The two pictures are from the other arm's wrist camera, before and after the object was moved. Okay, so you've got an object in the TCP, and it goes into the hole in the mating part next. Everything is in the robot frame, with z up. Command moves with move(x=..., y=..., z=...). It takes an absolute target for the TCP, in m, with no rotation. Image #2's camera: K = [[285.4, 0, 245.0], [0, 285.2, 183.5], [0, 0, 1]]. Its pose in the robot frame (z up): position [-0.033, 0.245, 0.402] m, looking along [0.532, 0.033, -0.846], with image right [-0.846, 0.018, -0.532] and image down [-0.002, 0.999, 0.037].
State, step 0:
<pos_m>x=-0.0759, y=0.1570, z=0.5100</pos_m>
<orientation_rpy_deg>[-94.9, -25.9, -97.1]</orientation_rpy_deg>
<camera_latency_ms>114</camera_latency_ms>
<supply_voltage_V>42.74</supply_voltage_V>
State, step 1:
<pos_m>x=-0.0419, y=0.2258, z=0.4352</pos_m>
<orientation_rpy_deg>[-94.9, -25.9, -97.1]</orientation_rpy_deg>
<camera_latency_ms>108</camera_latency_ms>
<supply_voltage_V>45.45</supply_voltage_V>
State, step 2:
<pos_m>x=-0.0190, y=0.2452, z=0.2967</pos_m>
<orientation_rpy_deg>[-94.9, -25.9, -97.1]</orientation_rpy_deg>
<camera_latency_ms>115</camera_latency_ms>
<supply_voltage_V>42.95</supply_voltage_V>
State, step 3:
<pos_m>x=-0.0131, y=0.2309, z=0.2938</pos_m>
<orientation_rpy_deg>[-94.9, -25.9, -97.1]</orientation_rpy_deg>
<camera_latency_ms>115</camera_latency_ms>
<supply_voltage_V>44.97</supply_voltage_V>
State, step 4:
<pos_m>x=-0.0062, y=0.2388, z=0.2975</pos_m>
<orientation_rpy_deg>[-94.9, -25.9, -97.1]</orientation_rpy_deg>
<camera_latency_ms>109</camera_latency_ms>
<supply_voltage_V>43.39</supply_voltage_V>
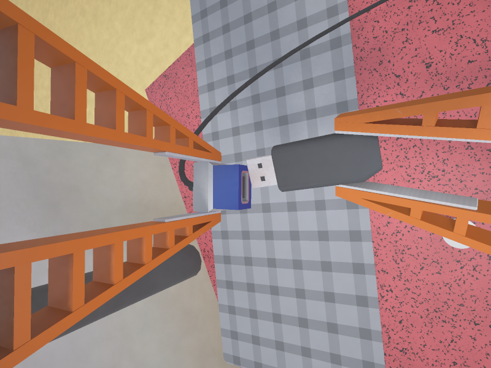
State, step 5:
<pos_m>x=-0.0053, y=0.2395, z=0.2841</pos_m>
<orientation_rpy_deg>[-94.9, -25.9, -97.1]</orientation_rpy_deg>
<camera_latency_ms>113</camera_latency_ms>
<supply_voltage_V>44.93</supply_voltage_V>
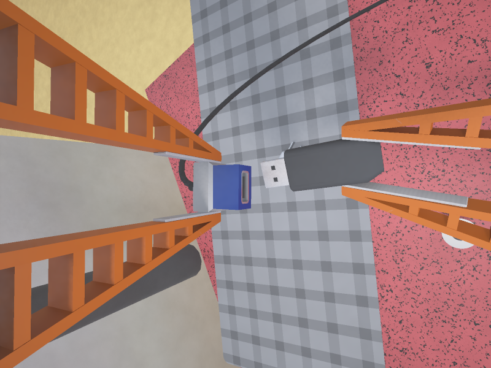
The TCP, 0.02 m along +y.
move(x=-0.0053, y=0.2595, z=0.2841)
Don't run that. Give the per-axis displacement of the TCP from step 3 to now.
x=0.0078, y=0.0086, z=-0.0097
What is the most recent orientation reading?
[-94.9, -25.9, -97.1]
